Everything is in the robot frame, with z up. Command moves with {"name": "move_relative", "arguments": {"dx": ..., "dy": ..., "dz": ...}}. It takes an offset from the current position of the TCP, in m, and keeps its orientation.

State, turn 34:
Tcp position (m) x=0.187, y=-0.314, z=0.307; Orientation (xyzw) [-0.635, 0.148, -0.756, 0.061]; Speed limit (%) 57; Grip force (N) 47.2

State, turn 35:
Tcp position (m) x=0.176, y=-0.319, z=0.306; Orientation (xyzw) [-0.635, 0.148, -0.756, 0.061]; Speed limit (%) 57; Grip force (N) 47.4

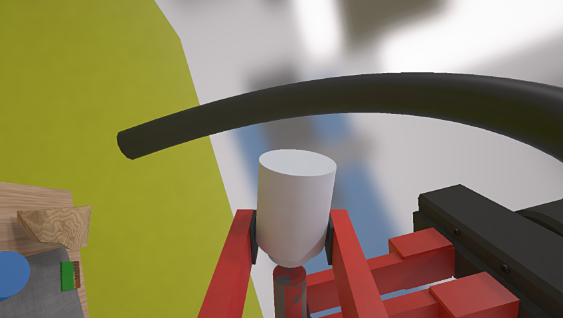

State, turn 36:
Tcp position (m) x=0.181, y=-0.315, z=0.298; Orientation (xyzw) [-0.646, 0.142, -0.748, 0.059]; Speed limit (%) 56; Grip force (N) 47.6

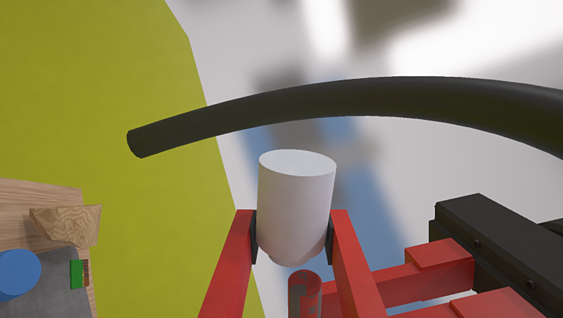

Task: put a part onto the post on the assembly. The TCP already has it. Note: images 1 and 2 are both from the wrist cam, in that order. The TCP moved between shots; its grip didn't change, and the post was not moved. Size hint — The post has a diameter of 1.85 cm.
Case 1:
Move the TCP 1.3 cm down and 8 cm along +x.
{"name": "move_relative", "arguments": {"dx": 0.080, "dy": 0.000, "dz": -0.013}}
